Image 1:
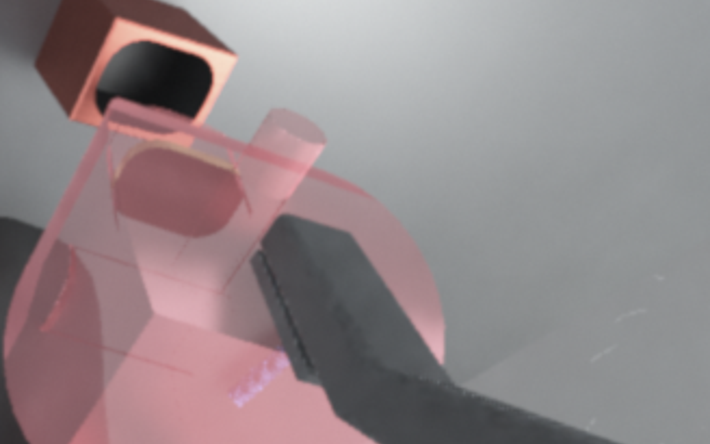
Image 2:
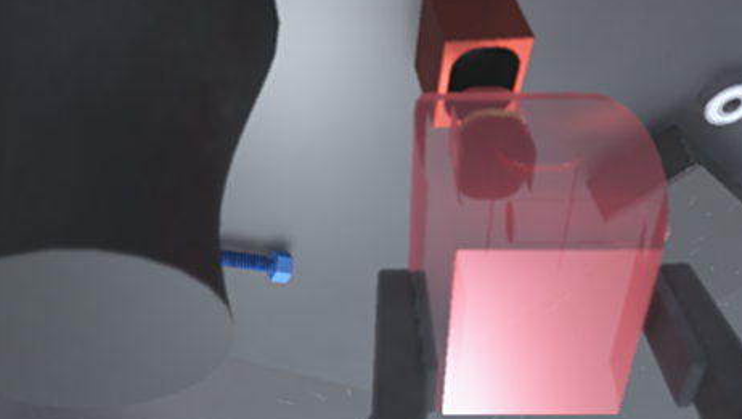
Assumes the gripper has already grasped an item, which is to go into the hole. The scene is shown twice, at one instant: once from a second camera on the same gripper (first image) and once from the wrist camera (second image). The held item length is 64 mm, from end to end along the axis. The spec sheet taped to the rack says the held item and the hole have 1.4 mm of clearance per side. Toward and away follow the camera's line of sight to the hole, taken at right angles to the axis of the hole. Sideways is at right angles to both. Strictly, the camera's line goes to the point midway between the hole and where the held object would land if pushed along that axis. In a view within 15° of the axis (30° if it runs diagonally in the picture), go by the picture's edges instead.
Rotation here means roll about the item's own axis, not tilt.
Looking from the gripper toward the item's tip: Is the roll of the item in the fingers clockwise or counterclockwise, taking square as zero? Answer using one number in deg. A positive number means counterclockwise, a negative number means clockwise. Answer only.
0
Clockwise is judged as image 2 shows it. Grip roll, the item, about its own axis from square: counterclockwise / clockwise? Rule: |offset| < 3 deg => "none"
none
